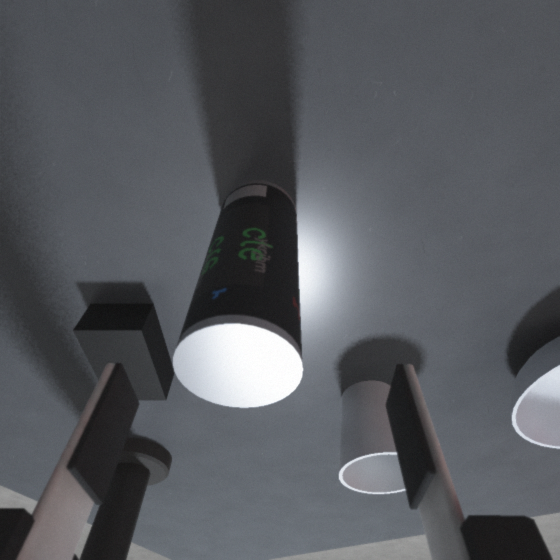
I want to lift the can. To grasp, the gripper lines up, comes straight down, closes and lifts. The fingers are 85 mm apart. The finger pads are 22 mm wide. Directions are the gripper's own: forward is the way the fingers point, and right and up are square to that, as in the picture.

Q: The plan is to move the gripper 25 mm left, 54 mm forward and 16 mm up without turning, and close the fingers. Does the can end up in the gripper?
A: No.

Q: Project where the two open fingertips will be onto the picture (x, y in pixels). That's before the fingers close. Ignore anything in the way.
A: [106, 252] and [307, 251]

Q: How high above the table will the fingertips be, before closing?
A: 101 mm
